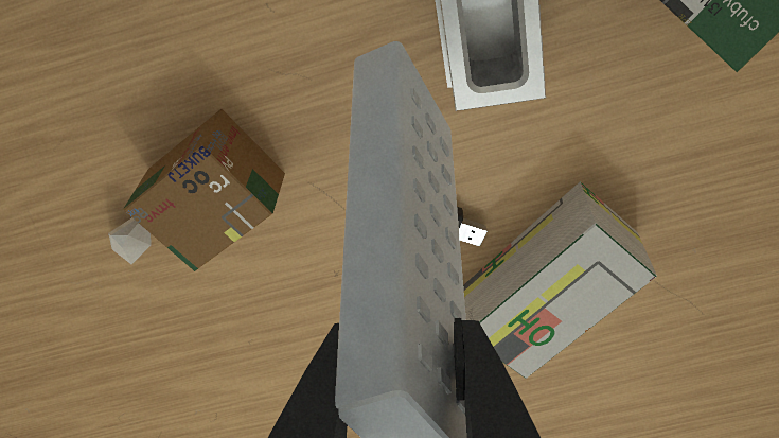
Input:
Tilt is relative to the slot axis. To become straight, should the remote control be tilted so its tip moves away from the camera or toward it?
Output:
It should be tilted so its tip moves away from the camera.

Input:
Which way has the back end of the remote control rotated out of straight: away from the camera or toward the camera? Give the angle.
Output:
Away from the camera, 14.1°

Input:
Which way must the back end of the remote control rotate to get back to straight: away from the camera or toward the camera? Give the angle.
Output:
Toward the camera, 14.1°

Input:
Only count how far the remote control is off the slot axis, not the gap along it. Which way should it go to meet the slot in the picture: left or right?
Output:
Right

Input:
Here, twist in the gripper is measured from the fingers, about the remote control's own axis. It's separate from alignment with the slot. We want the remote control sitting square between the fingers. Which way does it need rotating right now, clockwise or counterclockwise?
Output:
It needs rotating clockwise, by 24.7°.

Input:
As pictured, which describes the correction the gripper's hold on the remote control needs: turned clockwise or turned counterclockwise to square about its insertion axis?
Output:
It needs to be turned clockwise.

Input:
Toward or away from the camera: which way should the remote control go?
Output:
Toward the camera

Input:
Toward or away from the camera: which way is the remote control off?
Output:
Away from the camera

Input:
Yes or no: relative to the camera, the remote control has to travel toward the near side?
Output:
Yes

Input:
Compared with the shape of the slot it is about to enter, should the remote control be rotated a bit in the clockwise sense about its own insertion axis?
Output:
Yes
